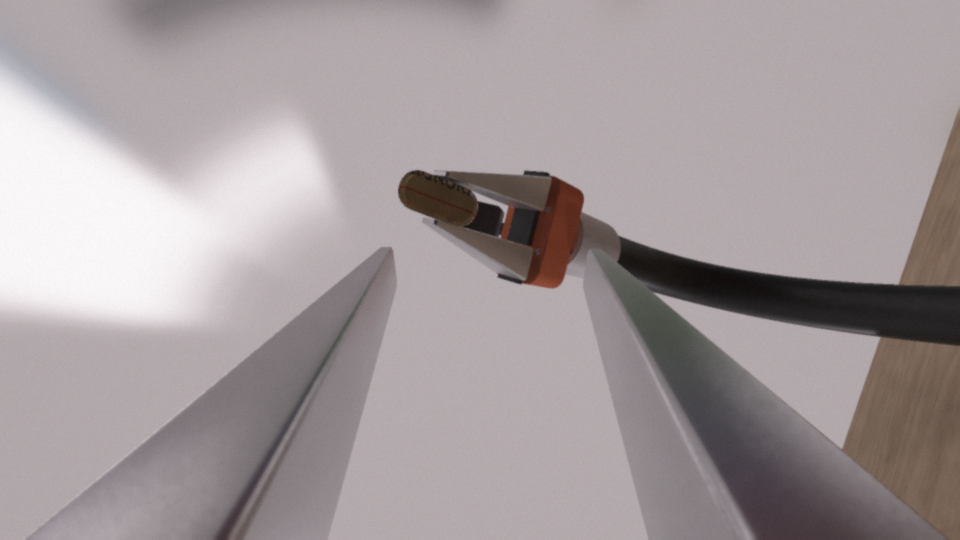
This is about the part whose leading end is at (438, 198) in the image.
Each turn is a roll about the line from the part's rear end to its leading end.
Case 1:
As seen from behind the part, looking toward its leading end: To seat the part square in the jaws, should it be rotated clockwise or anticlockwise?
clockwise

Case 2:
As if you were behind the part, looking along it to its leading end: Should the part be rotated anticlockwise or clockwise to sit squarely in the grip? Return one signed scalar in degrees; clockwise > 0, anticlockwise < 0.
7

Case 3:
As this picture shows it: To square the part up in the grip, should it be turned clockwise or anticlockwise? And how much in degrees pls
anticlockwise, 7 deg
